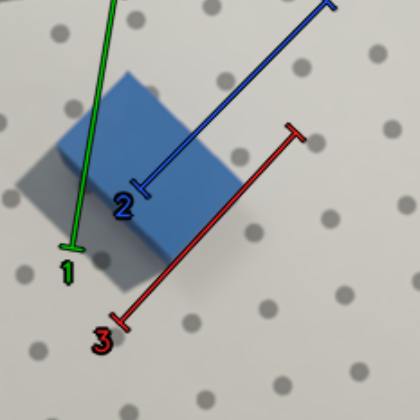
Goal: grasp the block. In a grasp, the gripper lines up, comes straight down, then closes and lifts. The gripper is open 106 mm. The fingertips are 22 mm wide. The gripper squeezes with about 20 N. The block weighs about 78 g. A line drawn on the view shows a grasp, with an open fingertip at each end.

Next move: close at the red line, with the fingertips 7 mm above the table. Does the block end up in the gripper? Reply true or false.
true
